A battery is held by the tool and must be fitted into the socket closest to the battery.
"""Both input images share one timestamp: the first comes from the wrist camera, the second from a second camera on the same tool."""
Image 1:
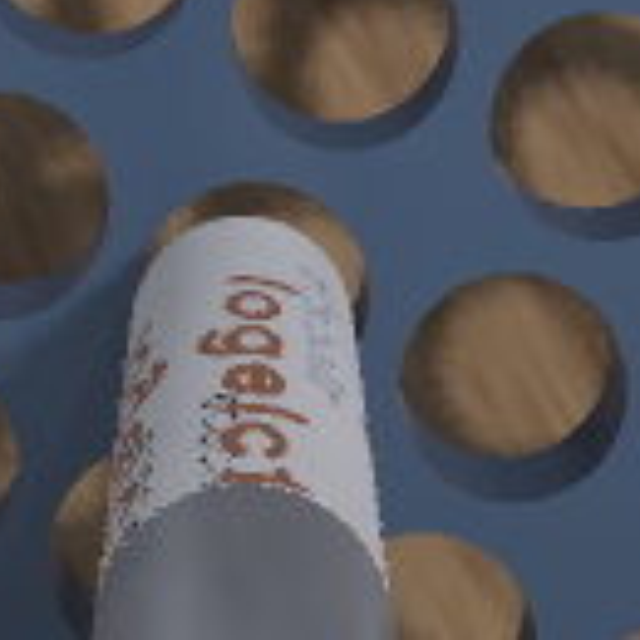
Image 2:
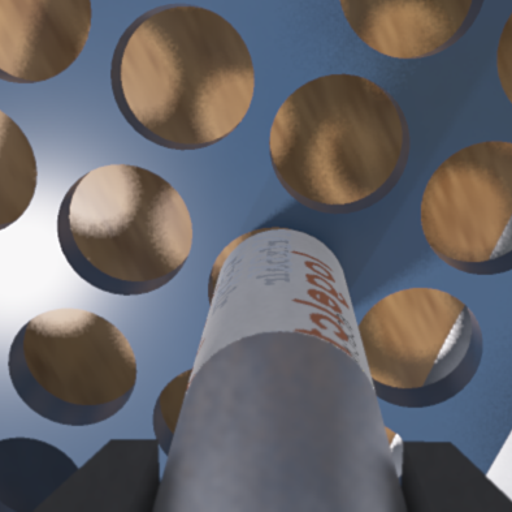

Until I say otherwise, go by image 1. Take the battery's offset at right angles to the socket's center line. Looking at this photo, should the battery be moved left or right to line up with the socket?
It should be moved right.
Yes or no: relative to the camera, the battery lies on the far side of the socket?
Yes
